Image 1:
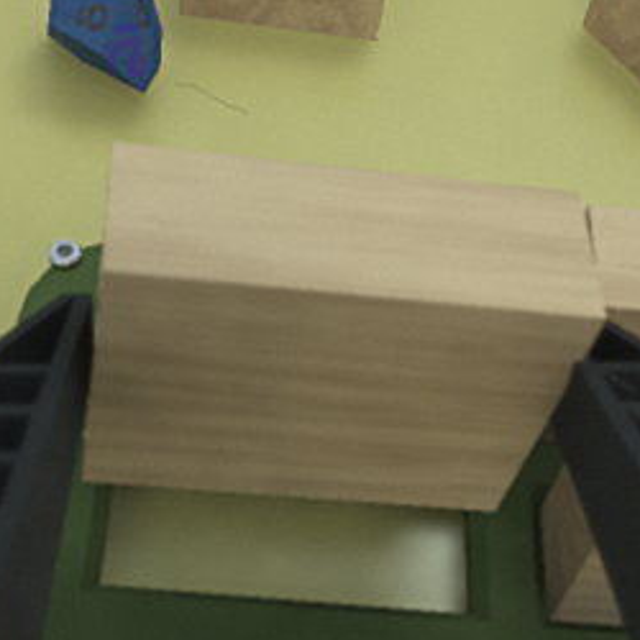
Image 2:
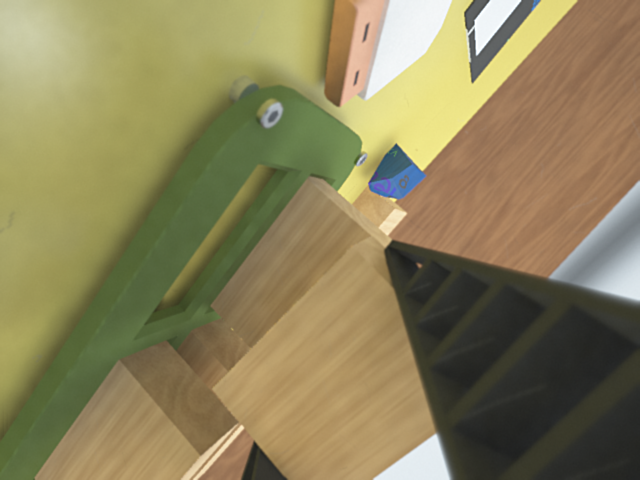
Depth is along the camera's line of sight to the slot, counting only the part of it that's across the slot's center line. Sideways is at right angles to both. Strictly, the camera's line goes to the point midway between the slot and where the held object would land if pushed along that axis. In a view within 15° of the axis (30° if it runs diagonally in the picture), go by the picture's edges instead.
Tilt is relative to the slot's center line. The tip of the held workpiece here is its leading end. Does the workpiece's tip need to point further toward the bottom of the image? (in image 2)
Yes

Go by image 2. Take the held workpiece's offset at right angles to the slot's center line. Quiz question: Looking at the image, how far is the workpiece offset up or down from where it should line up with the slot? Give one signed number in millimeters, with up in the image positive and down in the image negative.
+2 mm

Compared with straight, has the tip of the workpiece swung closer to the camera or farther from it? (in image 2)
closer

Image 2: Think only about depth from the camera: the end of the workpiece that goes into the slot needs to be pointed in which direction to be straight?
Away from the camera
